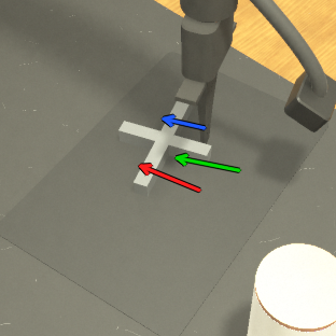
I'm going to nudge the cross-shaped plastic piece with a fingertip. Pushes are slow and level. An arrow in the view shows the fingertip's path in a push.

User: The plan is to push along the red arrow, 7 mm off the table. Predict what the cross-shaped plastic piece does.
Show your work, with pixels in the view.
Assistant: The push goes from (199, 190) to (140, 166).
In the view, it goes mostly left.
The center of mass is at (164, 143).
The push's line passes below the center of mass.
Pushing left, below the center of mass, turns it clockwise.
Answer: It slides, and turns clockwise by about 20° (seen from above).
